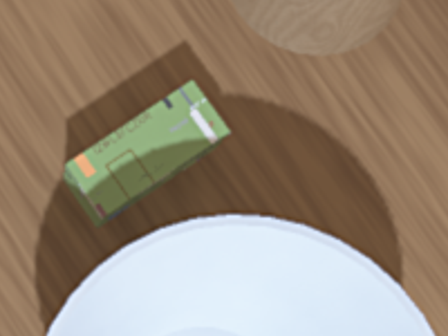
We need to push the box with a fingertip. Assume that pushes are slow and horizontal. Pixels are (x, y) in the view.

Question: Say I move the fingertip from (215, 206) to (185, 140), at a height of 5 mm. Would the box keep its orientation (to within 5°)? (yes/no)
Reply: no
